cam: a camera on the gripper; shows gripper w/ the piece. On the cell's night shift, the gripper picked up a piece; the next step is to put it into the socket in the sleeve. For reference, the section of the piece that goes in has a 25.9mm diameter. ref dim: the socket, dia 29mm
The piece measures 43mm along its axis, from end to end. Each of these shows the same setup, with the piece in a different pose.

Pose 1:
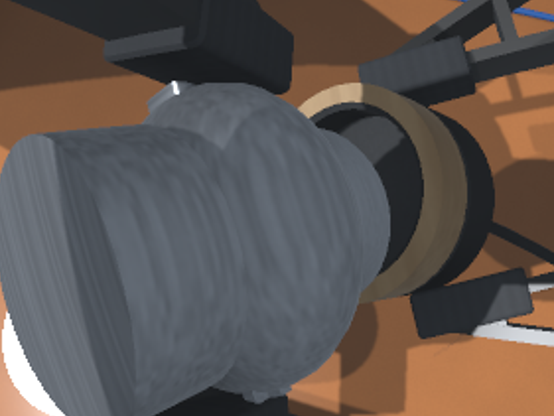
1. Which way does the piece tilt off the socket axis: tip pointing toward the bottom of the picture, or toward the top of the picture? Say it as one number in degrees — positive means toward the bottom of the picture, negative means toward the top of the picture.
-11
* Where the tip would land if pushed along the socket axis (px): (361, 218)

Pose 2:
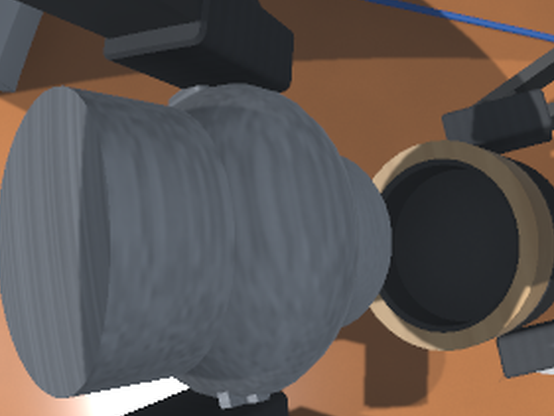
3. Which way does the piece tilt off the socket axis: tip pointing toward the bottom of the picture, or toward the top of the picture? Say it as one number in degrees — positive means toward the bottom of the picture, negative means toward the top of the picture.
0
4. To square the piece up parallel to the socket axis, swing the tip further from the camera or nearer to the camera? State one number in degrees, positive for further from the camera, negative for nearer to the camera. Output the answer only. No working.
0
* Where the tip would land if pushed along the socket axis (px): (407, 241)

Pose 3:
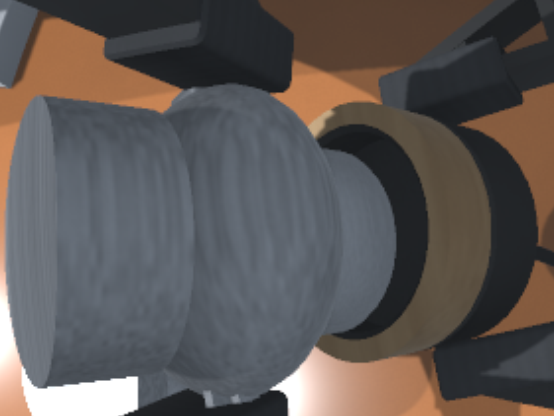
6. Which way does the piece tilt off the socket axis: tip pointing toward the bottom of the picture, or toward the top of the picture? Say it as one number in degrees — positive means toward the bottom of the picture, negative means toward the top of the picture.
0
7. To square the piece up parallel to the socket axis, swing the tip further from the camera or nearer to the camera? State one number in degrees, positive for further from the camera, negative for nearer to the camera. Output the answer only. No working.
0
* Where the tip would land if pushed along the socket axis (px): (337, 241)

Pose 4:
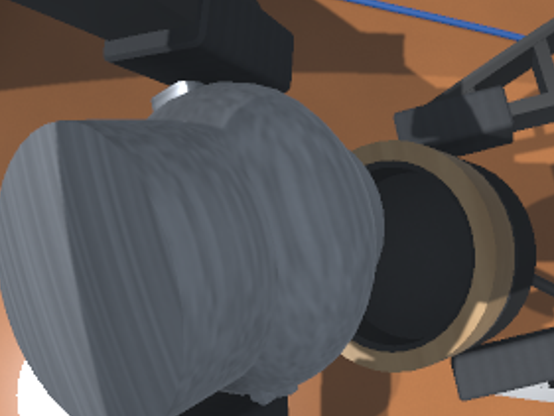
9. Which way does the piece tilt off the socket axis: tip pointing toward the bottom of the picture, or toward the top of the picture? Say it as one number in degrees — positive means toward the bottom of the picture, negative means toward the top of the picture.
-10
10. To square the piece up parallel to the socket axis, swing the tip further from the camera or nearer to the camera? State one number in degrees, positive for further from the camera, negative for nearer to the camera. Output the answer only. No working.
-6
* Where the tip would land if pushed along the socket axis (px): (351, 223)

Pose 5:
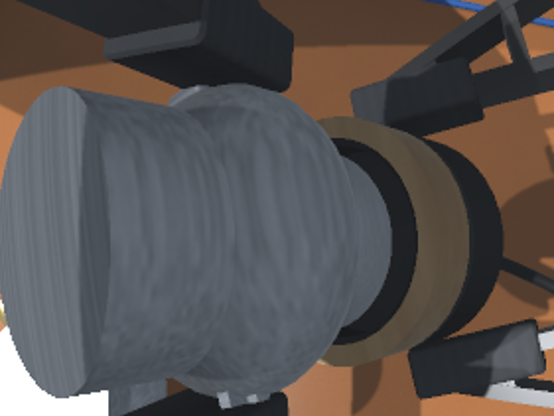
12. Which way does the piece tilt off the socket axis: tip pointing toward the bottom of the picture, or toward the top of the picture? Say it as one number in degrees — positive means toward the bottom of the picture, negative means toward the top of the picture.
0
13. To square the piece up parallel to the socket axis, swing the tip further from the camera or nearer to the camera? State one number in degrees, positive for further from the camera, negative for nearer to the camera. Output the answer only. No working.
0
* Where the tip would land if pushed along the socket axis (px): (328, 241)
